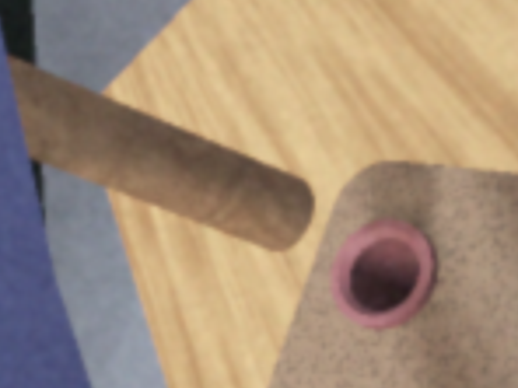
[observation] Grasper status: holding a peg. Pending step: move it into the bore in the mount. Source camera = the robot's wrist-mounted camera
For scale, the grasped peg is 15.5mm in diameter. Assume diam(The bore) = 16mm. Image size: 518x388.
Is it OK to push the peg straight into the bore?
Not yet. Tilt the peg's back end 6° up in the image and 5° closer to the camera, pivoting on its tip. Shift the peg 1 mm down in the image and 1 mm farther from the camera. Then guide it straight in.
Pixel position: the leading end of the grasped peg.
(284, 213)
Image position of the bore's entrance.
(378, 271)
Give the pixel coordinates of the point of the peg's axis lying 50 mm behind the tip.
(64, 125)
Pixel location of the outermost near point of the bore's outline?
(408, 288)
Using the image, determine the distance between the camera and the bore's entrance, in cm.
21.8 cm
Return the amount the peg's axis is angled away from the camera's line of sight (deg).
52°
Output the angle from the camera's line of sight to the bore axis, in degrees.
41°
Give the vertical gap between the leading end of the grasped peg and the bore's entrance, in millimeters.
29 mm
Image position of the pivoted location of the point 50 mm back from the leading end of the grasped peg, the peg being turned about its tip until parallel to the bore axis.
(88, 103)
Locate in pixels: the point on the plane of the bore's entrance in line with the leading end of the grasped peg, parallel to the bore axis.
(382, 268)
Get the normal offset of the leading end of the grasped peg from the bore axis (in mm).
1 mm
